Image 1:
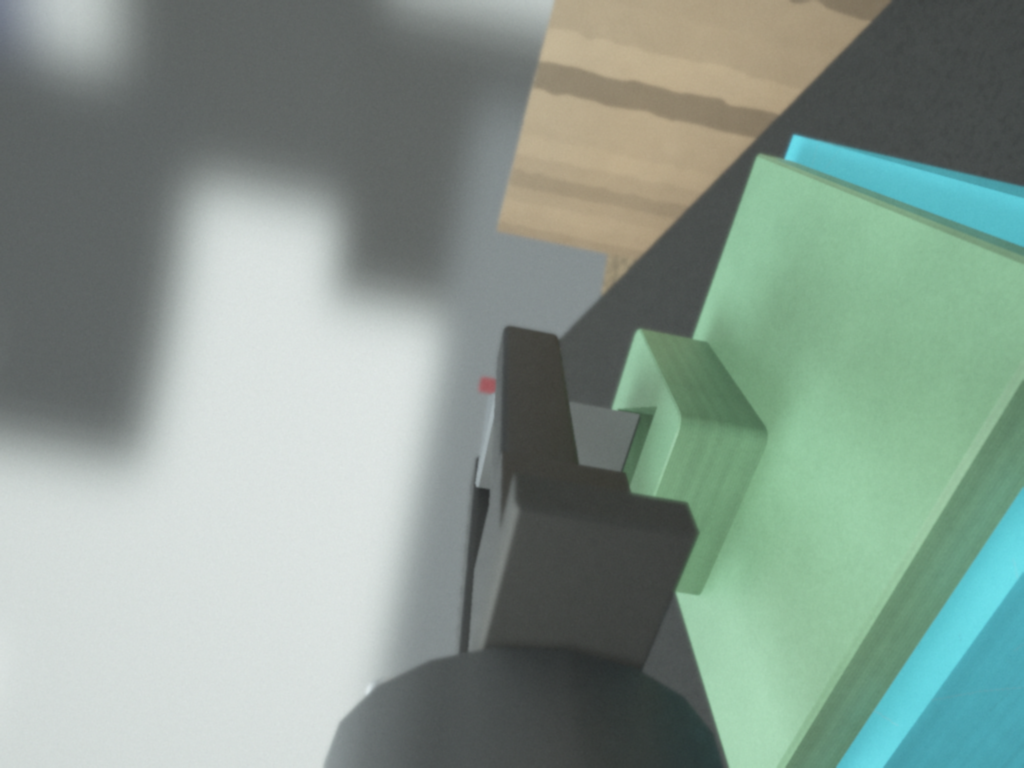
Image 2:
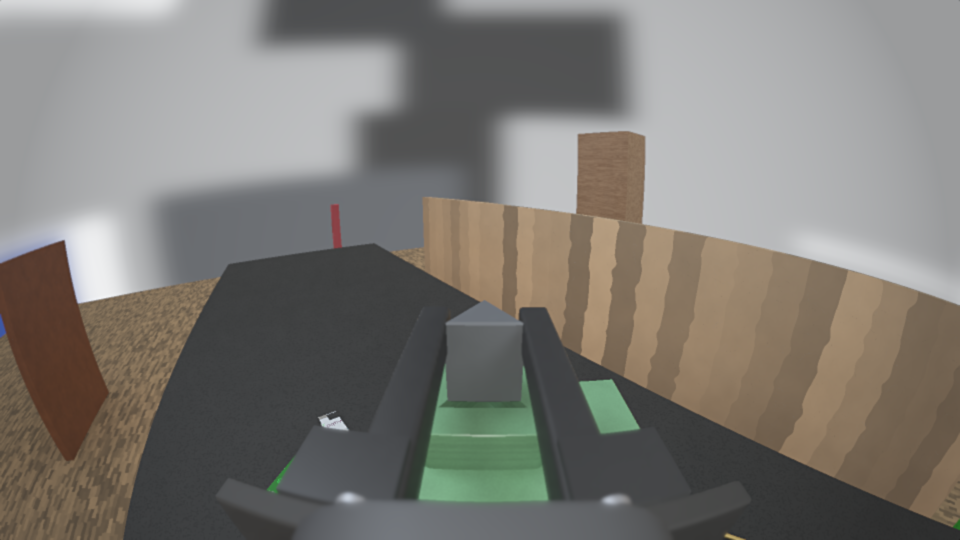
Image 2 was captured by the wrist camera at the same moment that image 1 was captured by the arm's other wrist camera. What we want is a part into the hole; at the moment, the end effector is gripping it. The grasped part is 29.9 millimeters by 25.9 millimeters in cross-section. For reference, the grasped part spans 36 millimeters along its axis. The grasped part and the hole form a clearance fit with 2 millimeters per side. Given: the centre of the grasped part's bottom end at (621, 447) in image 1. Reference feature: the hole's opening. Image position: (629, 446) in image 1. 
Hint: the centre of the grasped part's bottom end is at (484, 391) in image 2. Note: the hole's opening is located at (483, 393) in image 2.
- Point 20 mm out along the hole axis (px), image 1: (556, 433)
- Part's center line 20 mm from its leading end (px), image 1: (547, 434)
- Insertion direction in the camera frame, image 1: [0.98, 0.18, 0.09]
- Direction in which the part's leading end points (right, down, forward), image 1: [0.98, 0.18, 0.09]
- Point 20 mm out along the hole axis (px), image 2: (483, 354)
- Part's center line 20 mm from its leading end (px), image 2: (484, 350)
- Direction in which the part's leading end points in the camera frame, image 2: [0.00, 0.96, 0.27]
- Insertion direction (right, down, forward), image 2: [0.00, 0.96, 0.27]
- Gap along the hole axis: 2.7 mm
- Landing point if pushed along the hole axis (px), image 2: (484, 395)
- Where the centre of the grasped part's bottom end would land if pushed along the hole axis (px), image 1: (630, 449)

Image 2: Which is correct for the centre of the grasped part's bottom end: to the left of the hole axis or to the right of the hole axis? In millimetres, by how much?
Right, 0.4 mm

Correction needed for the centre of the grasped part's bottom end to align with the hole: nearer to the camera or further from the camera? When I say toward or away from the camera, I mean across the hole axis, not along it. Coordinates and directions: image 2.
Further

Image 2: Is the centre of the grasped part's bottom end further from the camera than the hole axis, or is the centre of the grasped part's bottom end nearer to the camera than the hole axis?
Nearer

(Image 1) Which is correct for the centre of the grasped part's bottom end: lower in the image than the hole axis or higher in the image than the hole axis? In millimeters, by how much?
Lower, 0.6 mm

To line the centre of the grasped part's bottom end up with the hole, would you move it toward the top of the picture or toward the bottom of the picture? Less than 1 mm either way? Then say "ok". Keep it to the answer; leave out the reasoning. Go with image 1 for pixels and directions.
ok
